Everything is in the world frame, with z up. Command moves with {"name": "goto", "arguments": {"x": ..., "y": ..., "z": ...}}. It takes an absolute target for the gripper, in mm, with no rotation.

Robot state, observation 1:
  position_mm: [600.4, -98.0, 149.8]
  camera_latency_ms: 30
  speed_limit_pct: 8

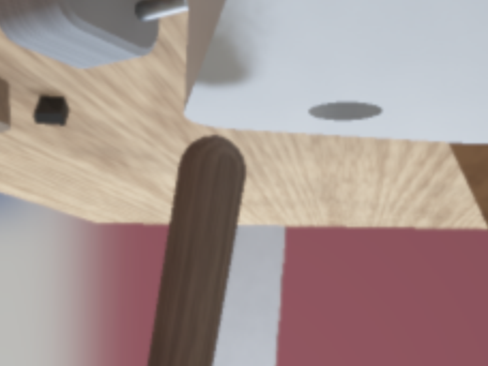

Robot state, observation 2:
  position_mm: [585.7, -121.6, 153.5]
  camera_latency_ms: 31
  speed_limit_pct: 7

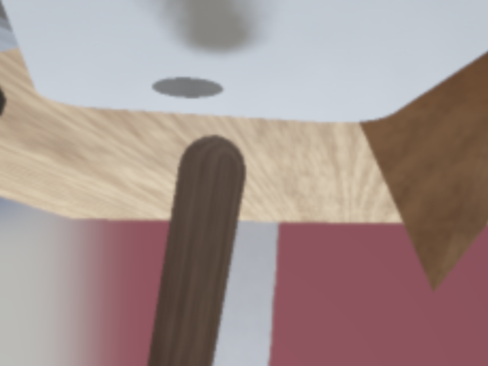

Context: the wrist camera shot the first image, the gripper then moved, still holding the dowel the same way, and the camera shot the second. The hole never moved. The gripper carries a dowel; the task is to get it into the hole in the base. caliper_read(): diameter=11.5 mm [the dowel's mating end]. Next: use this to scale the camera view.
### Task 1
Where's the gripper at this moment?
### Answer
[585.7, -121.6, 153.5]

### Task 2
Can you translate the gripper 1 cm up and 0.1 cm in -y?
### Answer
{"name": "goto", "arguments": {"x": 585.7, "y": -122.6, "z": 163.5}}

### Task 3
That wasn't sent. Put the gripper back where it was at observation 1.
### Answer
{"name": "goto", "arguments": {"x": 600.4, "y": -98.0, "z": 149.8}}
